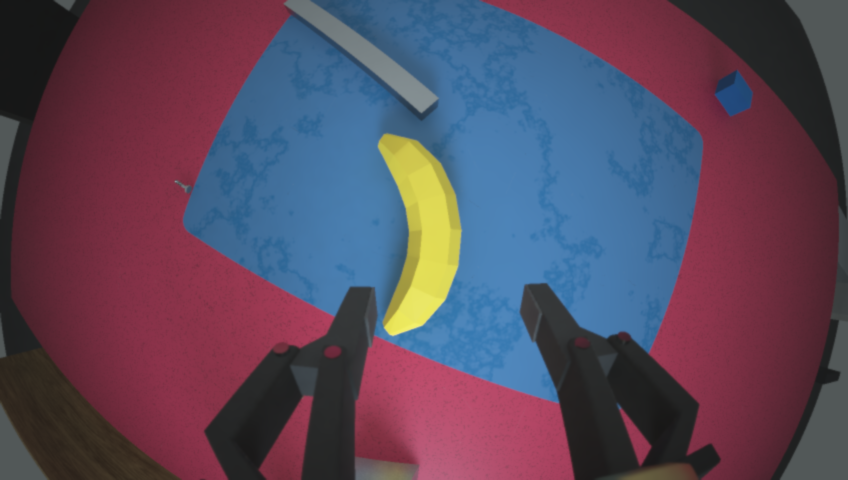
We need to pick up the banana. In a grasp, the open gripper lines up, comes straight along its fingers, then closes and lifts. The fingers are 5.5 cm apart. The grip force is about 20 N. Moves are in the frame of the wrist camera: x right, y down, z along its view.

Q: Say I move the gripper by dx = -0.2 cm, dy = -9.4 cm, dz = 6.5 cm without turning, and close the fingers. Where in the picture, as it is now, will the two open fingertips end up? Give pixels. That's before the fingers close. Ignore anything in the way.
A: (390, 122) and (481, 122)

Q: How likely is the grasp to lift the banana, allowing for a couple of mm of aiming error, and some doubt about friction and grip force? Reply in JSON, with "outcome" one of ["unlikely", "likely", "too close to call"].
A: {"outcome": "unlikely"}
